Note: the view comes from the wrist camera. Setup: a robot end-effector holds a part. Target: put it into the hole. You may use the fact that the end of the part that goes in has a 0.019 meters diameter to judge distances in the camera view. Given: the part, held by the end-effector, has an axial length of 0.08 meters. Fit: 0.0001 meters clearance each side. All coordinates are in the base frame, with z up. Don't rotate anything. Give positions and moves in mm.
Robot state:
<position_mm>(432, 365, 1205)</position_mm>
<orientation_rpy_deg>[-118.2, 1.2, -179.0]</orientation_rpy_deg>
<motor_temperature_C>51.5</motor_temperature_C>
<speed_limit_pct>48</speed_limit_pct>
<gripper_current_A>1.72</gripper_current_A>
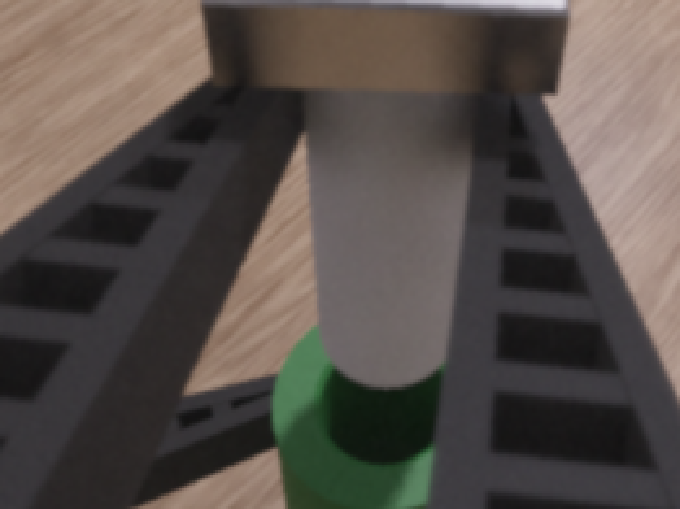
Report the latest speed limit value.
48%

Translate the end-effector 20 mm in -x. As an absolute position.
(412, 365, 1205)
